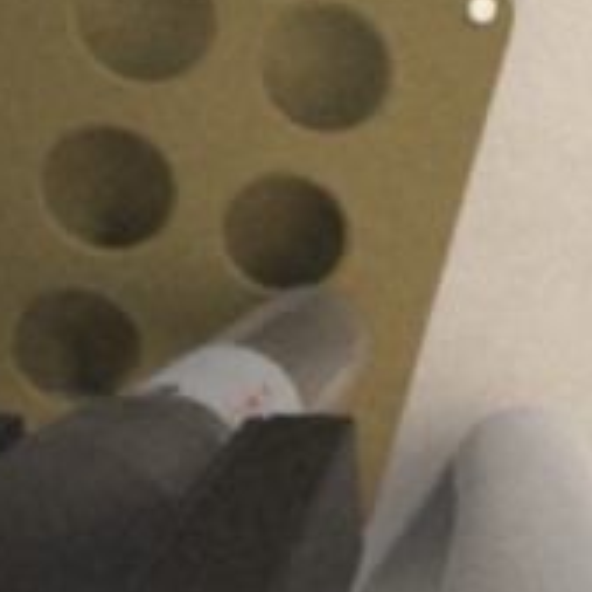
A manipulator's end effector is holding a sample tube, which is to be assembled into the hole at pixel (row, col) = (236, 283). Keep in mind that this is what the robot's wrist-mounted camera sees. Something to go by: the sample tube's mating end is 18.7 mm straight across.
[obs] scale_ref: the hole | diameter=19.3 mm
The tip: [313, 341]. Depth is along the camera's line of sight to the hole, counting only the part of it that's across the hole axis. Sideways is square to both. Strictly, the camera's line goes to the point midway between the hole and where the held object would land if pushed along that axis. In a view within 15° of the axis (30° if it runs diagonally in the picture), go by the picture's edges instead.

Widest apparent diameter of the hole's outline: 125 px
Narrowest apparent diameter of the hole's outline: 115 px
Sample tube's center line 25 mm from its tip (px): [267, 382]
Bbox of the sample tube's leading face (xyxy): [261, 290, 364, 391]
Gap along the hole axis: 0.49 cm
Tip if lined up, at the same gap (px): [280, 244]
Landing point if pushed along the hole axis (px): [315, 331]
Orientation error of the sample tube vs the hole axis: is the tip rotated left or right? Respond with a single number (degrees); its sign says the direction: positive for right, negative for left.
11
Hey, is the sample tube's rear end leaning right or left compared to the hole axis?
Left
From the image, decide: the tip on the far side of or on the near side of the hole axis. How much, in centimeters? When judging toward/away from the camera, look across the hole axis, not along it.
1.38 cm to the far side
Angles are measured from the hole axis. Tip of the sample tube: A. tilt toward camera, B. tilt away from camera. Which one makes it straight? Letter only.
A
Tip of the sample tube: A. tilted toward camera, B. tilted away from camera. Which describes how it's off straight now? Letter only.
B
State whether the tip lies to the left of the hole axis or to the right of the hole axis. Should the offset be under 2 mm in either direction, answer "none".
Right
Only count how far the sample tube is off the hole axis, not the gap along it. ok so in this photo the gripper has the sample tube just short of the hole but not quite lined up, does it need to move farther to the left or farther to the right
farther to the left
